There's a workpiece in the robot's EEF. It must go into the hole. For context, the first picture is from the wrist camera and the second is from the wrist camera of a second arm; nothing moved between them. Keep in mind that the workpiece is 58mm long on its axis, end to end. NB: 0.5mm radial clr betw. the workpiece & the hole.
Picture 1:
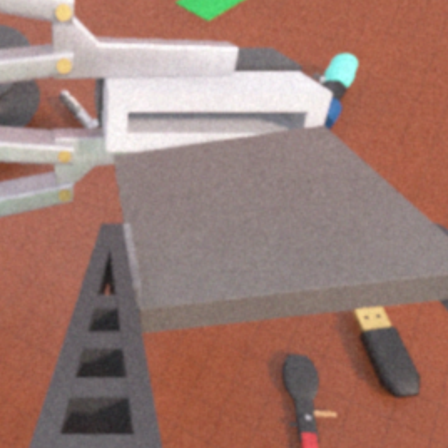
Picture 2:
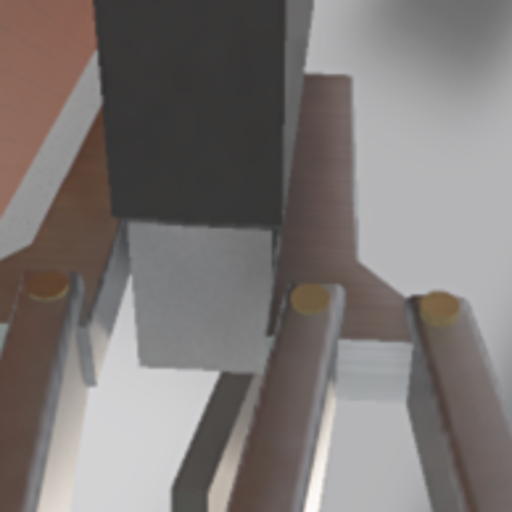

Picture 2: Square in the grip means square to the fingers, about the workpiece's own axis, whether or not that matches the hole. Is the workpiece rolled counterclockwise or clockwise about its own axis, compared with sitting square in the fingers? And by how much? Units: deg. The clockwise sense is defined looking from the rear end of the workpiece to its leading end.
Counterclockwise, 9.0°
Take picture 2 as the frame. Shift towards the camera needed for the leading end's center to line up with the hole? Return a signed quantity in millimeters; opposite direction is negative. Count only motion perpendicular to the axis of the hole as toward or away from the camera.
-6.5
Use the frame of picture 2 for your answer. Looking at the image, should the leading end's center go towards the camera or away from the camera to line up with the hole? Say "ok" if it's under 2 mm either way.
Away
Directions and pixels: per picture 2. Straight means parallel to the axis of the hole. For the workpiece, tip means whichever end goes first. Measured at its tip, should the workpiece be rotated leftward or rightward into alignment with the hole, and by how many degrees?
Leftward, 2.4°
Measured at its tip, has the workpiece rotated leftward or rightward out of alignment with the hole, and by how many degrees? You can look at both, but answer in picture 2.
Rightward, 2.4°
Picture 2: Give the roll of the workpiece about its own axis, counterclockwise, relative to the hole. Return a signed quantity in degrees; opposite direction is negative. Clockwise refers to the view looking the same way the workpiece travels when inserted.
9.0
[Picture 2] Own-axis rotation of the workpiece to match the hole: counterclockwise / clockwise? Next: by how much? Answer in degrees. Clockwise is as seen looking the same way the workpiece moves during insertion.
Clockwise, 9.0°
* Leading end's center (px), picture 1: [216, 150]
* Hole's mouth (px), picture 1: [216, 122]
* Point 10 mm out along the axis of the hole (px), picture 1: [224, 134]
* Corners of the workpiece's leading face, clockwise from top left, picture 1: [113, 154], [322, 124], [320, 145], [115, 174]
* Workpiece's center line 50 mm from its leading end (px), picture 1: [285, 270]
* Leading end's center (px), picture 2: [237, 371]
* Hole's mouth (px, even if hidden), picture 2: [233, 233]
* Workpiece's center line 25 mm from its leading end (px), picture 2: [233, 471]
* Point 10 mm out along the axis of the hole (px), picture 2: [234, 281]
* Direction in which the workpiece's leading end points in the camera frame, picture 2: [0.10, -0.85, -0.51]
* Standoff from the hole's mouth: 24.6 mm
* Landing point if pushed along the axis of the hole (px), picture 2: [236, 257]
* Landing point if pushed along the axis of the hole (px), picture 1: [195, 119]
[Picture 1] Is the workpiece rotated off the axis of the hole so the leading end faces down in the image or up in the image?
Up
